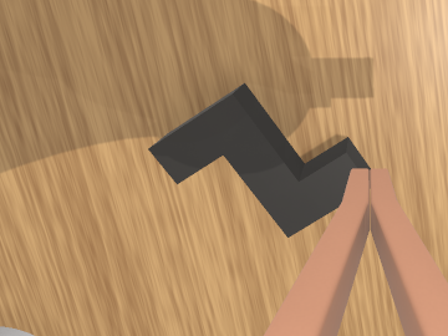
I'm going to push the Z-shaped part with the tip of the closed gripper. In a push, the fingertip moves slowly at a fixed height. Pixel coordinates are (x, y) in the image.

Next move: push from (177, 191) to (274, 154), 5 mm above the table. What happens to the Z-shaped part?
It slides along with almost no turn.
